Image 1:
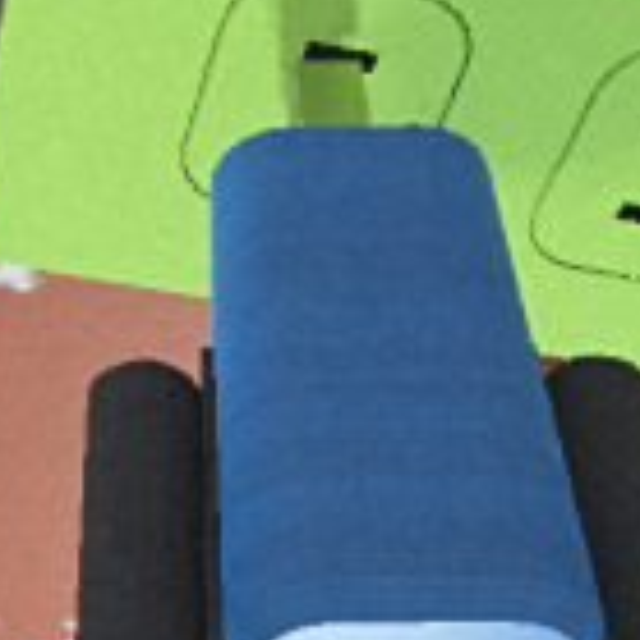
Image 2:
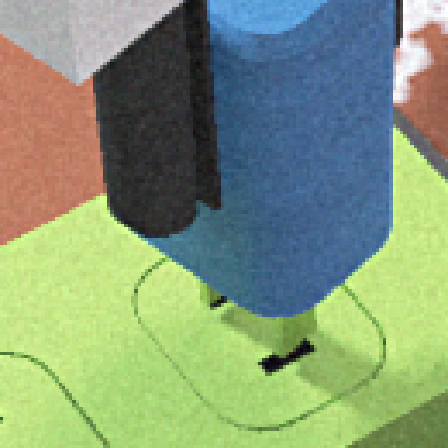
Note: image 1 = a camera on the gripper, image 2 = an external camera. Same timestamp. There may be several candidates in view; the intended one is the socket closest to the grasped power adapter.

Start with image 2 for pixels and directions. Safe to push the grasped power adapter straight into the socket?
Not yet. Turn the grasped power adapter 14° clockwise, as seen from its tail end. Then guide it straight in.
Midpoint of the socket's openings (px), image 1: (321, 106)
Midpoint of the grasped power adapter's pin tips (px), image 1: (324, 115)
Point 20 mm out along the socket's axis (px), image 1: (339, 240)
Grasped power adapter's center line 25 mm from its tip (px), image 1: (348, 295)
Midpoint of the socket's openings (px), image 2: (259, 323)
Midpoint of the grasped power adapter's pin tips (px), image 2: (258, 316)
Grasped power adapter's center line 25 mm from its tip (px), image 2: (251, 185)
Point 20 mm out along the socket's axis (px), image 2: (257, 221)
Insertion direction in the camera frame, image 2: [0.02, 0.54, 0.84]
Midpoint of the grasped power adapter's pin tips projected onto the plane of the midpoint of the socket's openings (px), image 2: (258, 324)
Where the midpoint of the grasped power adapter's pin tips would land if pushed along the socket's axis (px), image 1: (323, 106)
